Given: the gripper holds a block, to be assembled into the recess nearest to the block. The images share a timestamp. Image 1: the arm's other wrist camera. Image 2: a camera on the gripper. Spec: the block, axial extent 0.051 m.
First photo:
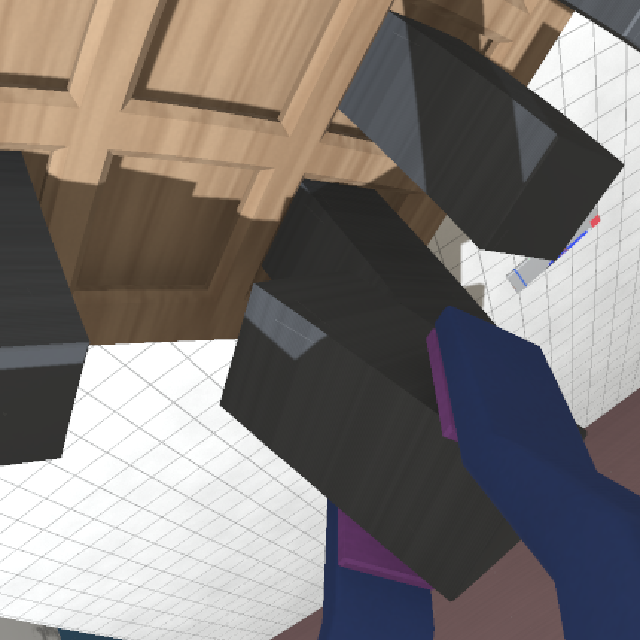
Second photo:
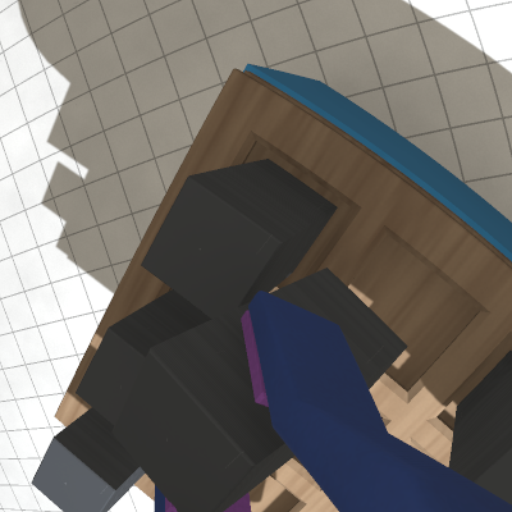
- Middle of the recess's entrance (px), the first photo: (168, 234)
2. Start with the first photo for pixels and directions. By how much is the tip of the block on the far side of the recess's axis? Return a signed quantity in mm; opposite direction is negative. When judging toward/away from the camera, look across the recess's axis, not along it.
+5.2
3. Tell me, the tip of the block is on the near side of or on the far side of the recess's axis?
Far side
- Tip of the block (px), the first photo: (283, 334)
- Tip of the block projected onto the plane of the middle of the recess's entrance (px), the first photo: (214, 228)
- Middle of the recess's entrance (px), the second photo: (398, 318)
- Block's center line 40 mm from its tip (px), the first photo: (465, 470)
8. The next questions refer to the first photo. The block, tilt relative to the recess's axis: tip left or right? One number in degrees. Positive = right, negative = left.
-17
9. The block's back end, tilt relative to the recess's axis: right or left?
Right
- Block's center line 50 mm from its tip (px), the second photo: (178, 444)
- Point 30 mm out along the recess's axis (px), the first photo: (227, 337)
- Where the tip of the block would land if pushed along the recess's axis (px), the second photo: (365, 300)
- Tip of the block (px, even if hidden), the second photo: (339, 341)
